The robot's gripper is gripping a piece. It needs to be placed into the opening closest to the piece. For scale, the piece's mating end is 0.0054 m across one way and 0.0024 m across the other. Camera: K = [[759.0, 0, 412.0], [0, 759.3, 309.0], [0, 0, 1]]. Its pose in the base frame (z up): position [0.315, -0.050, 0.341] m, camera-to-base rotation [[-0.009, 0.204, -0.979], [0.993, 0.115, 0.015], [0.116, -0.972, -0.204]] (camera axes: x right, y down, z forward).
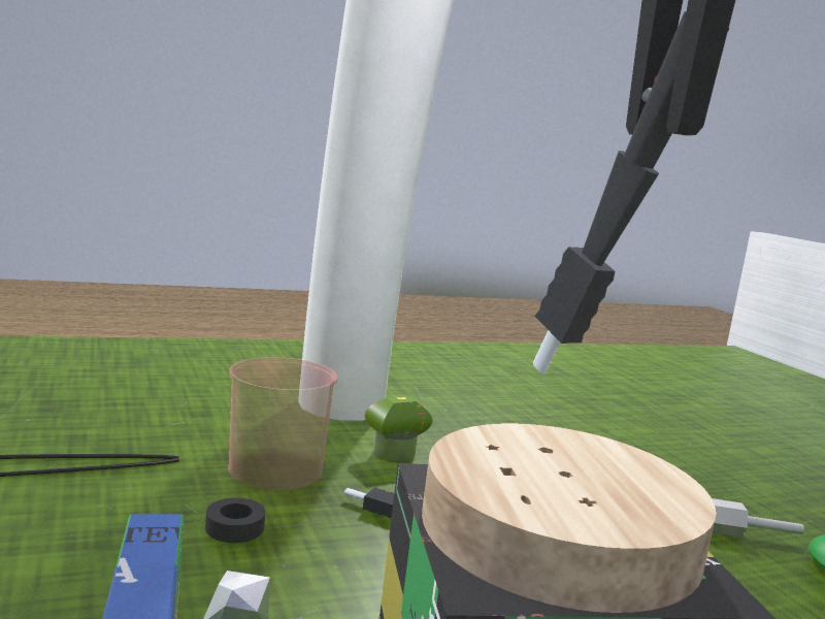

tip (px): [539, 368]
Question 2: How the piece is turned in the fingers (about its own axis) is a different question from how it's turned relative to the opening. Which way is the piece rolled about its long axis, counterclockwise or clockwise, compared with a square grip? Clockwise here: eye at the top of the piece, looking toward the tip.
counterclockwise
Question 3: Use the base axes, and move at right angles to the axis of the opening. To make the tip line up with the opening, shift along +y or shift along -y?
+y
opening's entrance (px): [525, 499]
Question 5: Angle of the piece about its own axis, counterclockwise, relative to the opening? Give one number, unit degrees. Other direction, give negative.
22
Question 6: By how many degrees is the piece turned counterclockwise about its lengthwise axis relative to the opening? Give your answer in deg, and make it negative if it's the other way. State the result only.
22
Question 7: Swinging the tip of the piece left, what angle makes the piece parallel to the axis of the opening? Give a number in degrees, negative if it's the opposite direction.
-15
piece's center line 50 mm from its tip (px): [617, 205]
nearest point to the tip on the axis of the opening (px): [547, 365]
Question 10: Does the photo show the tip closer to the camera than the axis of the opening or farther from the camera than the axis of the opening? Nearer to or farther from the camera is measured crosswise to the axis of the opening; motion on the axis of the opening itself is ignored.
closer
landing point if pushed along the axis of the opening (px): [517, 504]
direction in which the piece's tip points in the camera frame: [-0.30, 0.83, 0.47]
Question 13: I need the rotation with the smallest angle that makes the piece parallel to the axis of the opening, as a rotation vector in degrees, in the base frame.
[12, -17, 0]
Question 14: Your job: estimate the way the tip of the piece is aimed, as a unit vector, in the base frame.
[-0.29, -0.20, -0.94]
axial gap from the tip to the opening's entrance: 40.7 mm
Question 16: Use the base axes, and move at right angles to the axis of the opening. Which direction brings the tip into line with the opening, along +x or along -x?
-x
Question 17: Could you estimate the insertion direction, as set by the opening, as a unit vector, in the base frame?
[0.00, 0.00, -1.00]
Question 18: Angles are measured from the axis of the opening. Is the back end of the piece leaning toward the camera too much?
Yes
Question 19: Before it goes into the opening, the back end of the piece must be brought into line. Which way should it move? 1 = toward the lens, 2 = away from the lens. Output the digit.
2
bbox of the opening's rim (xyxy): [520, 495, 531, 504]
